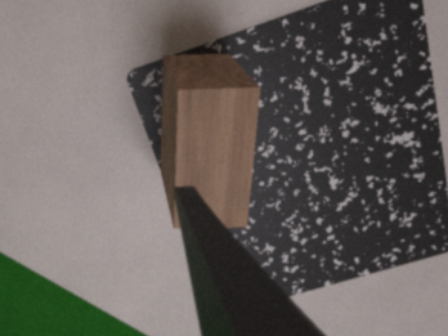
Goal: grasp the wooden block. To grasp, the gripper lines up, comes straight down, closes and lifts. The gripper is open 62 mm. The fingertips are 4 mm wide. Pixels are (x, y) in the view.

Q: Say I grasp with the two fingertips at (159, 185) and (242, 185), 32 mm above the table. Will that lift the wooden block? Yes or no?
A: Yes
